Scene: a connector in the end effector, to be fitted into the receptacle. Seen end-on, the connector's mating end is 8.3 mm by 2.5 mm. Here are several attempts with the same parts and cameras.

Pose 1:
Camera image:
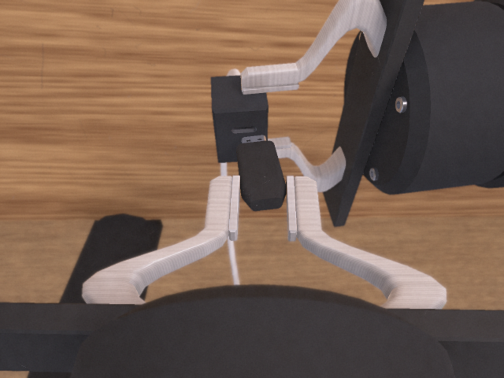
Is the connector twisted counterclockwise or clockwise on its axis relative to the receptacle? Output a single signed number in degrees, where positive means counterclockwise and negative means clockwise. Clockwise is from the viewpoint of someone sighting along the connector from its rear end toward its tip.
+3
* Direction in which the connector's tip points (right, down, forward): [-0.08, -0.54, 0.84]

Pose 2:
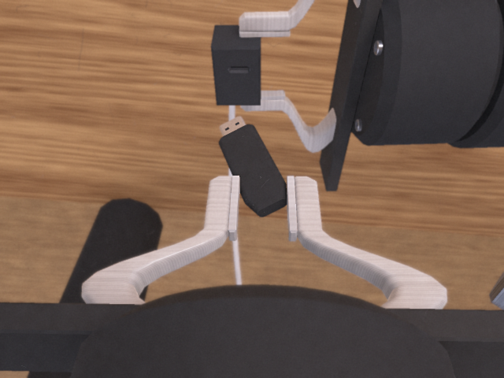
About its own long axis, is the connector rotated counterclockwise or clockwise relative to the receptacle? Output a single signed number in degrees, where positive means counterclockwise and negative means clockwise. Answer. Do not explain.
+19
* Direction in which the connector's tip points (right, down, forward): [-0.32, -0.69, 0.65]

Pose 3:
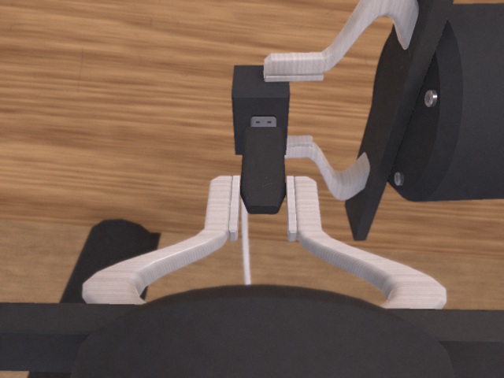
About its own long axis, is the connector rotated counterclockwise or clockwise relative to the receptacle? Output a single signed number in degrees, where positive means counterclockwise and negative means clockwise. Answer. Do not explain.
0
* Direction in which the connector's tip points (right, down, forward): [0.02, -0.74, 0.67]

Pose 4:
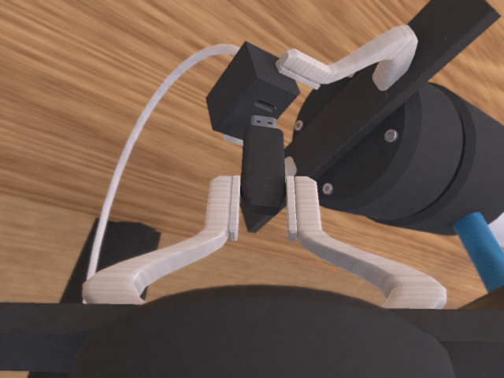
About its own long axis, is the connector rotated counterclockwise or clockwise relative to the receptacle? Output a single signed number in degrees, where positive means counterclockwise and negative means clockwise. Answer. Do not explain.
+26
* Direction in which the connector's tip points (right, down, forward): [0.02, -0.74, 0.67]

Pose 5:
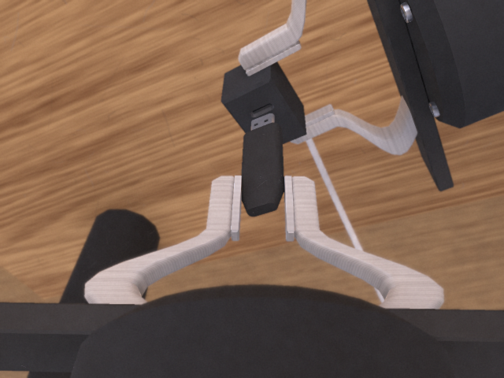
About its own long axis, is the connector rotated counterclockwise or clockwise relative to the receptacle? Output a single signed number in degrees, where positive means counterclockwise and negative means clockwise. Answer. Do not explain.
-4
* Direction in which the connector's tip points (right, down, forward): [0.02, -0.74, 0.67]

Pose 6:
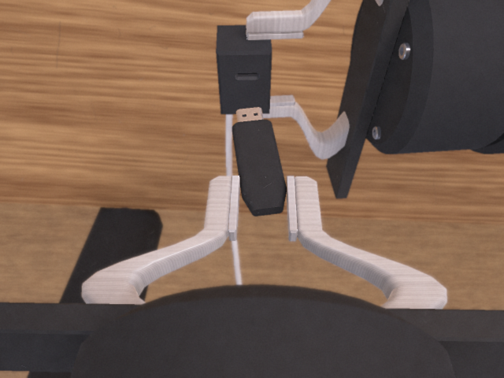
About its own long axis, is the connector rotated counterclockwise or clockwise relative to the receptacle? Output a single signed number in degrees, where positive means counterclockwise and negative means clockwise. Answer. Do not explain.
+1
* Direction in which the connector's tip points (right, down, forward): [-0.14, -0.81, 0.57]

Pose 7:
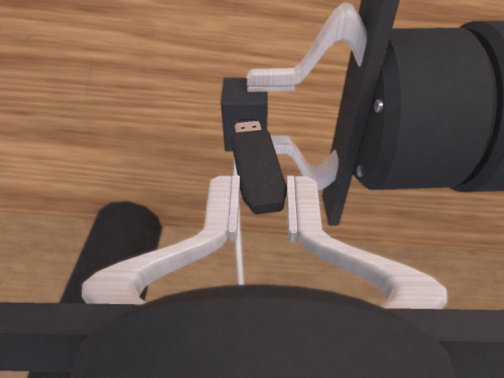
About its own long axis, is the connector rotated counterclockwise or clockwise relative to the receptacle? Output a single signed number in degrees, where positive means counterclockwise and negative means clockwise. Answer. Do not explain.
0
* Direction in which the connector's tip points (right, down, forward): [-0.15, -0.68, 0.71]

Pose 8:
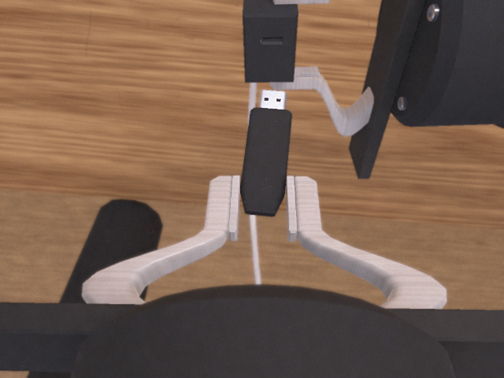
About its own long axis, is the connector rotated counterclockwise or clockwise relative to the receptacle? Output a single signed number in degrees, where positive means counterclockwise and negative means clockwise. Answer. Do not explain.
0
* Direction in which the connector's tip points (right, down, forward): [0.11, -0.94, 0.33]
